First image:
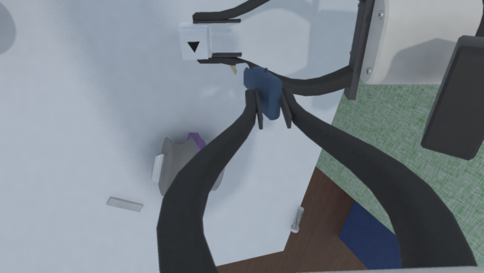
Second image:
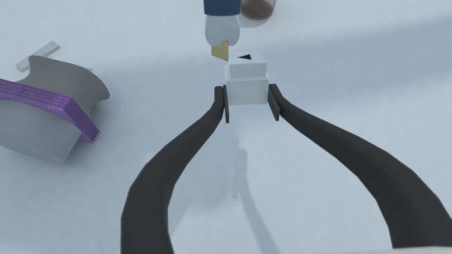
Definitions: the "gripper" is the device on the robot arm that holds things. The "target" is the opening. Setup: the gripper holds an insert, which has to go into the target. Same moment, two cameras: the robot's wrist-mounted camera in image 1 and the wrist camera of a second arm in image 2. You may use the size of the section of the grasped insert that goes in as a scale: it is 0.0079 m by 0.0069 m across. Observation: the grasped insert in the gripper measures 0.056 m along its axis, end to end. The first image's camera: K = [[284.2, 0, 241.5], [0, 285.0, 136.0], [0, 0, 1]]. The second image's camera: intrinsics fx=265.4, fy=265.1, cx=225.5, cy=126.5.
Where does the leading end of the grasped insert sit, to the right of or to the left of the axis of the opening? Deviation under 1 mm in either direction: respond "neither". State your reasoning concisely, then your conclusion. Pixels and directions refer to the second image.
Tip at (222, 55), opening at (246, 57)
Gap along the axis ≈ 11.5 mm
Pushed straight in, it lands at (223, 81)
Its miss has a component of 22.5 px left
Scale that way ≈ 2.09 px/mm
Offset = 22.5 / 2.09 = 10.8 mm
So: Left
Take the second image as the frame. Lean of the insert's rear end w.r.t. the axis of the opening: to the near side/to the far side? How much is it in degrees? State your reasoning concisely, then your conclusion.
If it were straight, the insert would be seen about 69° from end-on
It's seen about 49° from end-on
Its rear end leans 69 - 49 = 20° to the near side, so its tip points to the far side
So: 20° to the near side
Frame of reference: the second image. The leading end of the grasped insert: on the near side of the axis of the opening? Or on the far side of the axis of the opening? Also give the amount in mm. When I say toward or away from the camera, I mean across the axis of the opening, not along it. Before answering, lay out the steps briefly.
The second image: tip at (222, 55), opening at (246, 57)
The first image: tip at (235, 68), opening at (193, 45)
Let g be the gap along the axis, d the offset away from the second image's camera, and s the offset to the right in the second image
s ≈ -10.8 mm
In the second image it looks 0.6 mm out along the axis: 0.93 g + 0.36 d + 0.01 s = 0.6
In the first image it looks 29.5 mm across the axis (right is positive): -0.89 d - 0.46 s = 29.5
Solving: g = 11.4 mm, d = -27.6 mm
So: 27.6 mm to the near side
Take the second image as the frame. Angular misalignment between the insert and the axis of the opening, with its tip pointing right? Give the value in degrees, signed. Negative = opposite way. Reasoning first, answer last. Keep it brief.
Tip at (222, 55)
20 mm back along its center line: (222, 10)
If it were straight, that would be at (220, 2)
The difference has a component of 2.1 px right
At about 2.79 px/mm, that's 2.1 / 2.79 = 0.8 mm
Its rear end leans asin(0.8 / 20) = 2° that way, so its tip points left
So: -2
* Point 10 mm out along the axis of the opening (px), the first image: (191, 49)
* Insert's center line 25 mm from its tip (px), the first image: (250, 80)
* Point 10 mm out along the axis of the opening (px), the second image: (246, 37)
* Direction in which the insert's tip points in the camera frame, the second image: [0.00, 0.56, 0.83]
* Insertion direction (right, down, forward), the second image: [0.03, 0.81, 0.59]
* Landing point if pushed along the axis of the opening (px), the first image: (235, 63)
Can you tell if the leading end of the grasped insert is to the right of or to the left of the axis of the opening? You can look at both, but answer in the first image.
Right
